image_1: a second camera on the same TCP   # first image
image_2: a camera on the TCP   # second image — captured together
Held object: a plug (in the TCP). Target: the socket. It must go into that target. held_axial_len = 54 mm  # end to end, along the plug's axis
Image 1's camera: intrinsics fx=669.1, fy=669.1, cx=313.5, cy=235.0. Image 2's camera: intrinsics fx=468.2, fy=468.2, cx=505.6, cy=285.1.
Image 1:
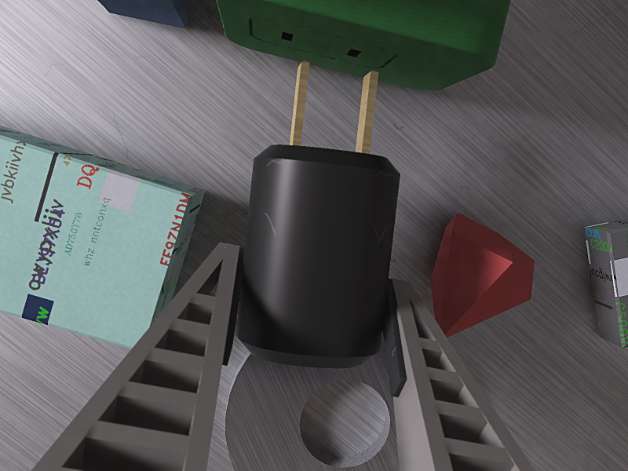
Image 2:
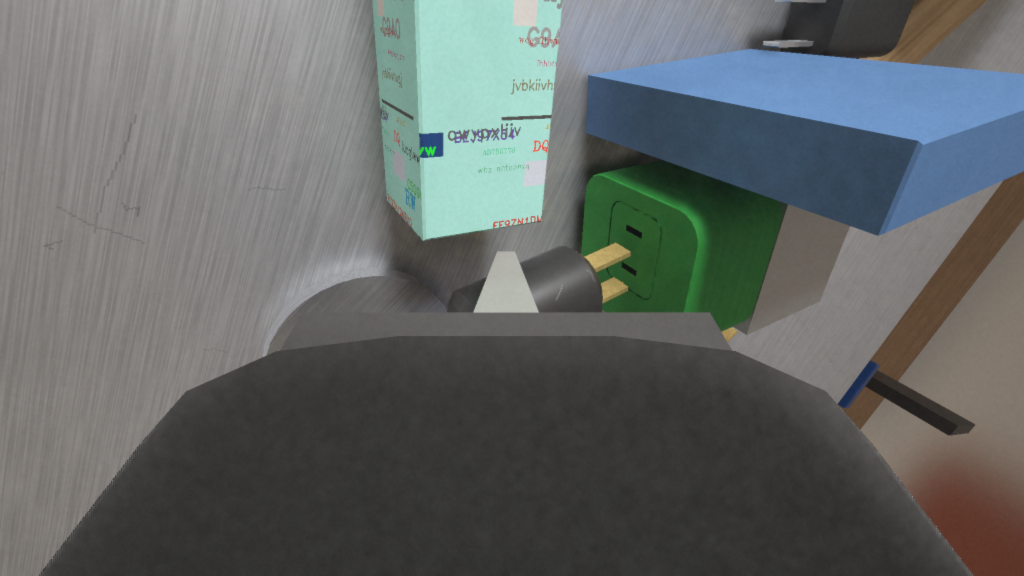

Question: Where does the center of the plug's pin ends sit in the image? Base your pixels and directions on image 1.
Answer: (337, 68)
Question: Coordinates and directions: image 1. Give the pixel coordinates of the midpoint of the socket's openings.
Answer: (320, 44)
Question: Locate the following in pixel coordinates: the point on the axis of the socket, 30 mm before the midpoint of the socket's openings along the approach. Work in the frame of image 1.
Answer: (285, 203)
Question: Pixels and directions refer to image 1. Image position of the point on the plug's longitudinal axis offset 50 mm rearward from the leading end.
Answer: (308, 334)
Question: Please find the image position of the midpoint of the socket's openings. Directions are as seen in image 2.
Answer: (631, 250)
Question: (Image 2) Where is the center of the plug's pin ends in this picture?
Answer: (622, 266)
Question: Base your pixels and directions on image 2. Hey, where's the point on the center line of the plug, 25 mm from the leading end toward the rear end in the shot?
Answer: (555, 299)
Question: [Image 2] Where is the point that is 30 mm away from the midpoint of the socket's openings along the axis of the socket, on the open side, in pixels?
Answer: (546, 277)
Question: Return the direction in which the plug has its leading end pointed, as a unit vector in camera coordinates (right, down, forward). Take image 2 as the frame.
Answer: [0.85, -0.38, 0.36]
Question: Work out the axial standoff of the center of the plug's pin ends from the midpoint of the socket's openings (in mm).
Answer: 3.6 mm
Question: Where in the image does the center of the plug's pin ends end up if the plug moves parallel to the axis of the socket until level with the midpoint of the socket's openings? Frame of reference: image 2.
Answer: (632, 263)
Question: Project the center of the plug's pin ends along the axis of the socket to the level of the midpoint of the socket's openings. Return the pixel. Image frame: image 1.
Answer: (341, 49)
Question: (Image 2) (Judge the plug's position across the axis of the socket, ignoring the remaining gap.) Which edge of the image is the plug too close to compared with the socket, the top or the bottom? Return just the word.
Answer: bottom
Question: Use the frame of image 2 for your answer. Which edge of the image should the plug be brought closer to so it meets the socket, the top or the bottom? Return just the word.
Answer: top
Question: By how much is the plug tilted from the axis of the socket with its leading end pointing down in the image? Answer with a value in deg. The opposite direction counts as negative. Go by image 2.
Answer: -6
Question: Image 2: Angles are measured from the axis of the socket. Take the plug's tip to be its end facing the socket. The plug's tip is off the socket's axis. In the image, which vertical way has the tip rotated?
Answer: Up
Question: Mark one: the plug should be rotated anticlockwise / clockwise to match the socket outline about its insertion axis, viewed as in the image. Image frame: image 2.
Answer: anticlockwise
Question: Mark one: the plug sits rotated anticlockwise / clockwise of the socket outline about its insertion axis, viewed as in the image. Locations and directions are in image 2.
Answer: clockwise
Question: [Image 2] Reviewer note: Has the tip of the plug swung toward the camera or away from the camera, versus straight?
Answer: The tip has swung 2° toward the camera.
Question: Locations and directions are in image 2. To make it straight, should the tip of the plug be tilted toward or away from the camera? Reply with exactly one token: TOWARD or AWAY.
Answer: AWAY
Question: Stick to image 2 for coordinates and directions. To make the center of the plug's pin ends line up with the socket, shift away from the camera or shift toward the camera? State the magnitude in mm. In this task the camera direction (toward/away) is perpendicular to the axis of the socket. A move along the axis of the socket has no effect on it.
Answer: Toward, 1.6 mm
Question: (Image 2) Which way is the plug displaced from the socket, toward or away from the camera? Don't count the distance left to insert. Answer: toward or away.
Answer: away
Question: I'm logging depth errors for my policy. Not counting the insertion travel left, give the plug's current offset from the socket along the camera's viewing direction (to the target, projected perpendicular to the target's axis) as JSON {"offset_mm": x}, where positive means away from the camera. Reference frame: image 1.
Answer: {"offset_mm": -0.8}
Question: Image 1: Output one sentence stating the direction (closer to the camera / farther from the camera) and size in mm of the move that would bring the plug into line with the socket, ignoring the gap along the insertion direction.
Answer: Move it 0.8 mm farther from the camera.
